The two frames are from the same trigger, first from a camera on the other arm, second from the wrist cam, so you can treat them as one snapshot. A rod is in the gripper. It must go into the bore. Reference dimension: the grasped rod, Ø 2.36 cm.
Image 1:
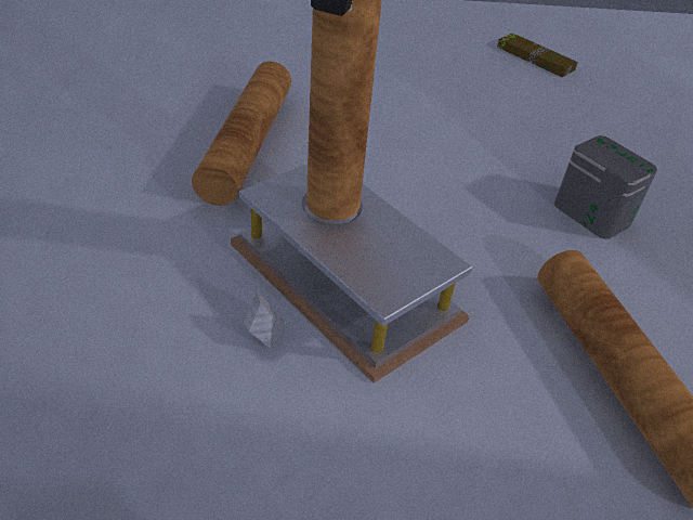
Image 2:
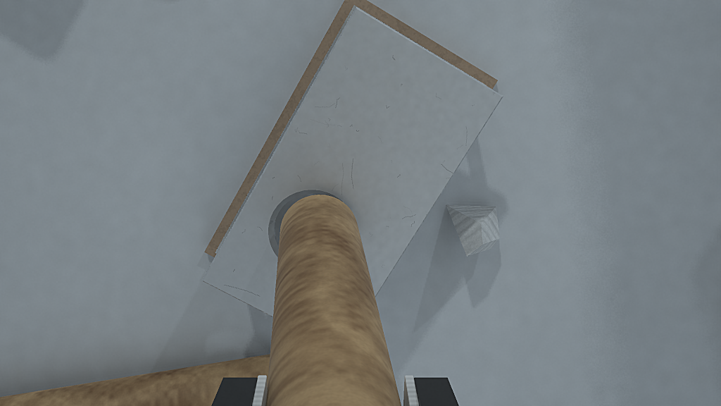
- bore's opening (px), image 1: (332, 204)
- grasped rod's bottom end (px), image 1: (333, 202)
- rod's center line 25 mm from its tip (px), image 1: (336, 156)
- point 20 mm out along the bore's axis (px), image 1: (335, 167)
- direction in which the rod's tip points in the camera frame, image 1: [-0.07, 0.70, 0.71]
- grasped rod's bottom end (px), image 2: (319, 232)
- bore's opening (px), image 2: (312, 232)
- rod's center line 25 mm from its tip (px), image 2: (321, 262)
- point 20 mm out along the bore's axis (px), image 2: (309, 255)
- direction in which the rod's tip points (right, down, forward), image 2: [-0.08, -0.29, 0.95]
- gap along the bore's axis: 3.2 mm
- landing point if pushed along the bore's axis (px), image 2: (319, 228)
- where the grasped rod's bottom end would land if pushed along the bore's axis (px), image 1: (332, 208)

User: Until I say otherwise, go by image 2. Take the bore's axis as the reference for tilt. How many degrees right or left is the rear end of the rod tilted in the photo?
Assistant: 3.0° right.

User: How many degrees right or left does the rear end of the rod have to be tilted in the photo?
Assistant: 3.0° left.

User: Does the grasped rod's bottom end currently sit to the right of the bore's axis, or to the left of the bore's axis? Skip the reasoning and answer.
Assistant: right

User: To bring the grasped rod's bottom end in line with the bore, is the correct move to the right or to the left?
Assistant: left

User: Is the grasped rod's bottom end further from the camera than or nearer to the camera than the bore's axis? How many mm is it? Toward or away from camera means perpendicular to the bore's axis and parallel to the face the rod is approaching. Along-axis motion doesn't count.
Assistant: nearer, 1.4 mm

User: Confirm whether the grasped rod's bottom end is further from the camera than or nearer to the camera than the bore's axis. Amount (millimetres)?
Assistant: nearer, 1.4 mm

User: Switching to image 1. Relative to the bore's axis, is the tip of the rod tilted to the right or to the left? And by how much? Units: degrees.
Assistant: right, 1.1°

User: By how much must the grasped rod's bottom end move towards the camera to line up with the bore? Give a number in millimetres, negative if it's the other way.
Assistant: -2.5

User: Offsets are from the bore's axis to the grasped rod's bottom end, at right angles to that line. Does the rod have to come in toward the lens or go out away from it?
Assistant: out

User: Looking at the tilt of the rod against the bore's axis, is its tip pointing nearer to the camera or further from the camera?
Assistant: further

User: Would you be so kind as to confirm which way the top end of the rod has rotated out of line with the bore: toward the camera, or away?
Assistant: Toward
